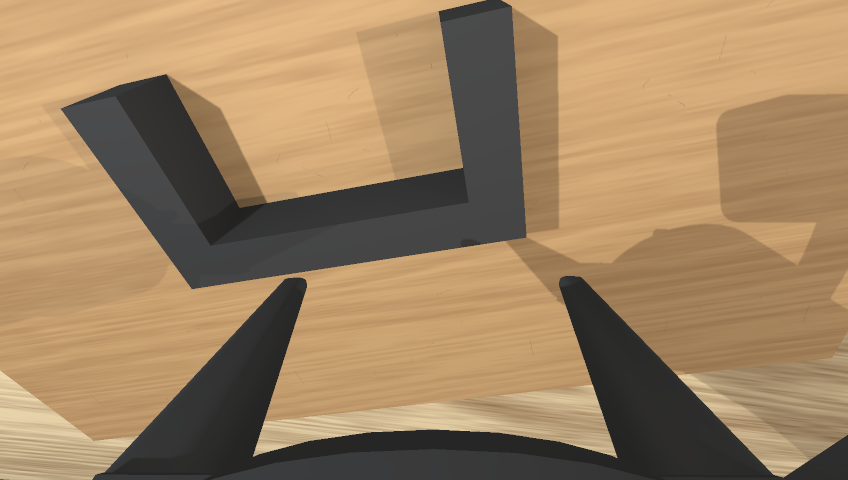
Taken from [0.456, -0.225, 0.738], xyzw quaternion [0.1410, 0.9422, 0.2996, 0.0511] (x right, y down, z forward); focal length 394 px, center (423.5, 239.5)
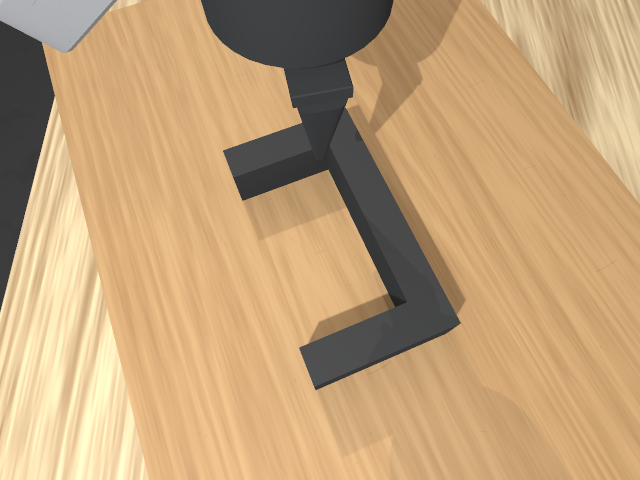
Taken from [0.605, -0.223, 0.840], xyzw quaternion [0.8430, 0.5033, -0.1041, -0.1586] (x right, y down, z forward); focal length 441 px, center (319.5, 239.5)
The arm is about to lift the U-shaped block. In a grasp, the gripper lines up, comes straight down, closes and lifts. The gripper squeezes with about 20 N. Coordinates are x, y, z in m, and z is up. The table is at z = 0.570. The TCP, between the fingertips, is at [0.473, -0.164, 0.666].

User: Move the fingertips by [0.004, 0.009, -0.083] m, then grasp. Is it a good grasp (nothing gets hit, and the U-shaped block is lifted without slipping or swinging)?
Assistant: No

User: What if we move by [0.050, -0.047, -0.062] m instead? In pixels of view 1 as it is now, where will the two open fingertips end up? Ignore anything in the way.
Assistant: [149, 86] and [334, 83]

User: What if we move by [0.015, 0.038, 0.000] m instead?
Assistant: [319, 383] and [522, 383]

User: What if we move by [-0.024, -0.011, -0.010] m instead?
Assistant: [388, 197] and [647, 194]

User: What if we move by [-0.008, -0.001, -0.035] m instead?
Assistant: [357, 197] and [555, 196]
